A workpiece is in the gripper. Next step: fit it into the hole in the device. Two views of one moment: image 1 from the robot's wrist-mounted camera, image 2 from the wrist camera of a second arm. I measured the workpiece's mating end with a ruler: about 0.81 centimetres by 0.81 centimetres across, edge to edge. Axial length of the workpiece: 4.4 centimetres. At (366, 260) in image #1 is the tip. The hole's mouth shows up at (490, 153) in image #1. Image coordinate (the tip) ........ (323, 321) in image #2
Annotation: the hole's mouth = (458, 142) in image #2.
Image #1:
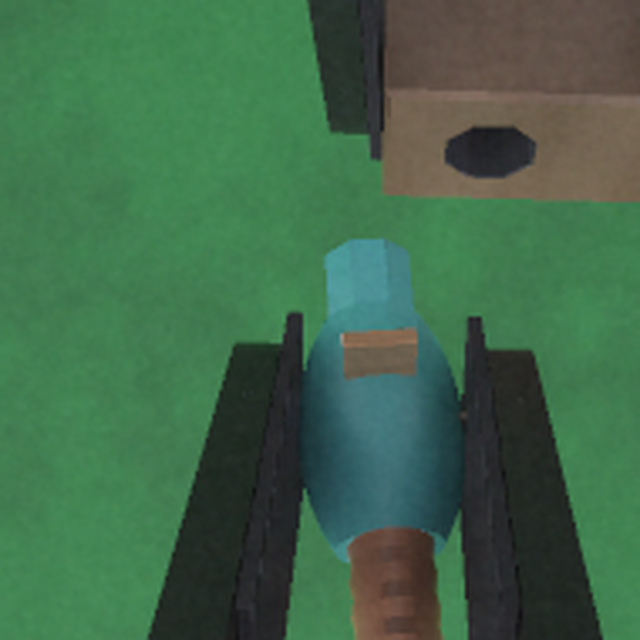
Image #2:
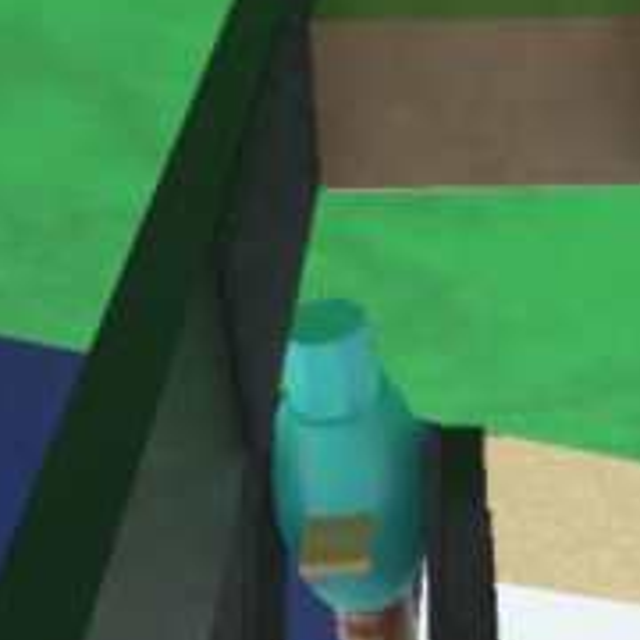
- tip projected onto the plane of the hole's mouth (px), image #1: (370, 122)
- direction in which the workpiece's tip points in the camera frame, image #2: [-0.10, -0.93, -0.36]
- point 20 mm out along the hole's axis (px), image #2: (461, 322)
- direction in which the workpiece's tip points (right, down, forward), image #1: [-0.09, -0.92, 0.39]
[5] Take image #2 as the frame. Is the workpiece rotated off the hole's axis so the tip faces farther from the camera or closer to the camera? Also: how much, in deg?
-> farther, 3°
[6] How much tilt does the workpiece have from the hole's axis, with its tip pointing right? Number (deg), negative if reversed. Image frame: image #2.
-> -5
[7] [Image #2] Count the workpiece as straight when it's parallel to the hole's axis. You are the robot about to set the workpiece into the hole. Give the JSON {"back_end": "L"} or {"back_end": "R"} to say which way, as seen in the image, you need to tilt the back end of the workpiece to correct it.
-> {"back_end": "L"}
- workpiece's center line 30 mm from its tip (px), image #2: (369, 572)
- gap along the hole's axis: 16.1 mm
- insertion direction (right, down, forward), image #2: [0.00, -0.91, -0.40]
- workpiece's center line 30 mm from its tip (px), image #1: (391, 549)
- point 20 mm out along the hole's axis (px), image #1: (492, 320)
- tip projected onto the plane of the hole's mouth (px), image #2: (312, 169)
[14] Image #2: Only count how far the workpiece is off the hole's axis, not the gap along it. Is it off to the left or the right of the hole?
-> left
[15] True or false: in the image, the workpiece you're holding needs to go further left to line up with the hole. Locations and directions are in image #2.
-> False
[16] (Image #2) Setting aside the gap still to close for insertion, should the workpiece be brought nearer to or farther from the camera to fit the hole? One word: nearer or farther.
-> farther
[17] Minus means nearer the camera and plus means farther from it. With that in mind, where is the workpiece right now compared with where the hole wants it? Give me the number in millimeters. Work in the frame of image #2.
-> -3.9 mm
